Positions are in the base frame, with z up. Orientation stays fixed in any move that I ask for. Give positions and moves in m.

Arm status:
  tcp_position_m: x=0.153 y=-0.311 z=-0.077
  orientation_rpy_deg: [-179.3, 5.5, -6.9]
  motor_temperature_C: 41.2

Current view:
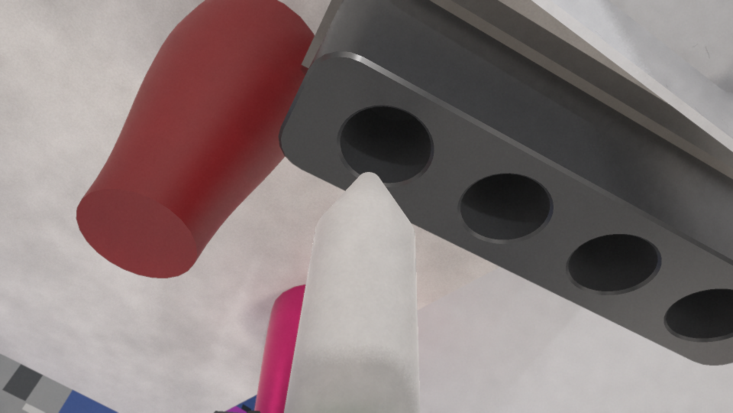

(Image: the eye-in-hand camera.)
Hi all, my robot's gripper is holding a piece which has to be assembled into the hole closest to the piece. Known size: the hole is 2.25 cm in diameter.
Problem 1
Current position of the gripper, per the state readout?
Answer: x=0.153 y=-0.311 z=-0.077

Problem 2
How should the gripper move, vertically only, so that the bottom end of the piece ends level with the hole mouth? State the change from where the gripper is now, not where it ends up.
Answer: x=0.000 y=0.000 z=-0.014
